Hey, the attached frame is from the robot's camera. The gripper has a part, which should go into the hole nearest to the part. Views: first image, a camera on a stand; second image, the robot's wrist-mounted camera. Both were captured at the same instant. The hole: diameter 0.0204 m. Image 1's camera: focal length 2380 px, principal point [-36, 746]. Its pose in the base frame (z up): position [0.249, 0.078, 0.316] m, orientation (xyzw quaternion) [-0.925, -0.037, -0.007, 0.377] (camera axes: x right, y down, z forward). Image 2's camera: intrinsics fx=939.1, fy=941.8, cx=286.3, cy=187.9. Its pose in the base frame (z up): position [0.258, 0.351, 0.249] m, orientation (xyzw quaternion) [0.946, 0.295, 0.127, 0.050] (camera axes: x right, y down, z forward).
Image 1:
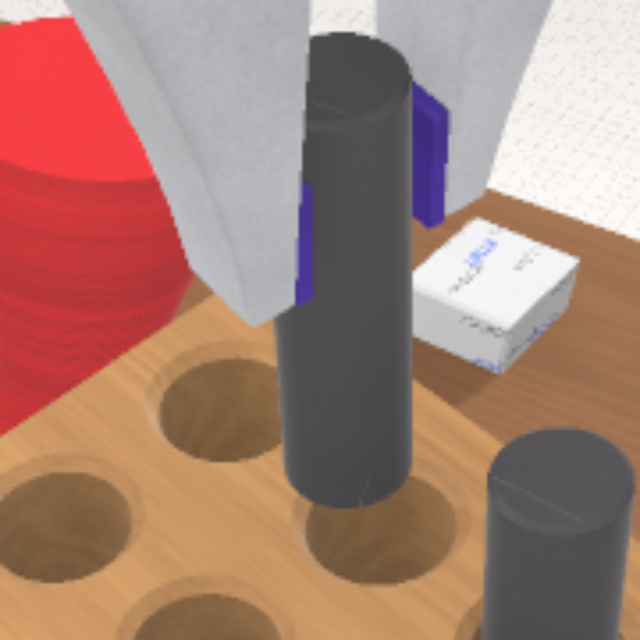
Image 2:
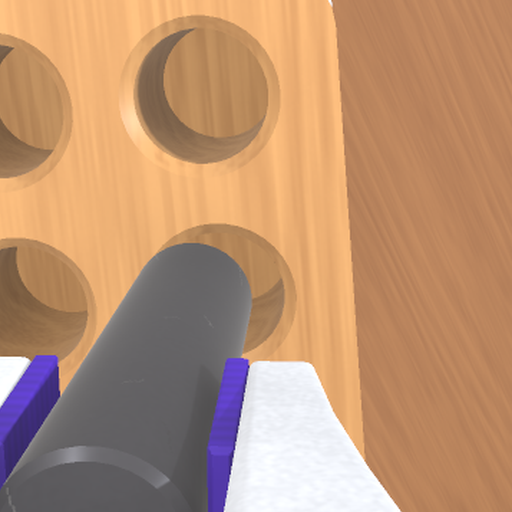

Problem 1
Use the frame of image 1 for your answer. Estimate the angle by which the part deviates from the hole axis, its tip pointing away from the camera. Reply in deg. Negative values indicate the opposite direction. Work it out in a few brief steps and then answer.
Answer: If it were straight, the part would be seen about 42° from end-on
It's seen about 42° from end-on
Its tail end leans 42 - 42 = 0°
=> 0
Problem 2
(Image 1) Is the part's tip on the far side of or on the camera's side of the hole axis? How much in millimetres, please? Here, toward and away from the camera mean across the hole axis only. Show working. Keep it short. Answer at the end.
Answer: Image 1: tip at [347, 464], hole at [380, 518]
Image 2: tip at [193, 298], hole at [218, 299]
Let g be the gap along the axis, d the offset away from image 1's camera, and s the offset to the right in image 1
s ≈ -4.1 mm
In image 1 it looks 7.2 mm out along the axis: 0.65 g + 0.76 d + 0.01 s = 7.2
In image 2 it looks 0.9 mm out along the axis: 0.32 g - 0.89 d + 0.31 s = 0.9
Solving: g = 9.9 mm, d = 1.1 mm
=> 1.1 mm to the far side
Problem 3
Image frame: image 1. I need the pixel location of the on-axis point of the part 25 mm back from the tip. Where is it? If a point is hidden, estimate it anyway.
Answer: [343, 328]
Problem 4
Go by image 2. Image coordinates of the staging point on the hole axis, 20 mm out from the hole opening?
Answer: [203, 345]
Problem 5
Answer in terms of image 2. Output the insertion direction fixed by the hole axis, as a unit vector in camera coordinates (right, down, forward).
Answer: [0.03, -0.19, 0.98]
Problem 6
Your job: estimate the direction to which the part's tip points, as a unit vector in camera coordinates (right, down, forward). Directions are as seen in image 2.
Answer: [0.03, -0.19, 0.98]
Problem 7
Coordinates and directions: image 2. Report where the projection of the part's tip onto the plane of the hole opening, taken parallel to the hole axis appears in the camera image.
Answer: [201, 278]
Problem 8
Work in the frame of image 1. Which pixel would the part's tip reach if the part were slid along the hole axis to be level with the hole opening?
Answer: [349, 513]
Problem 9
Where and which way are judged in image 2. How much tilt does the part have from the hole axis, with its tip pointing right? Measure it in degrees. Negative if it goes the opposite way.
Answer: 0
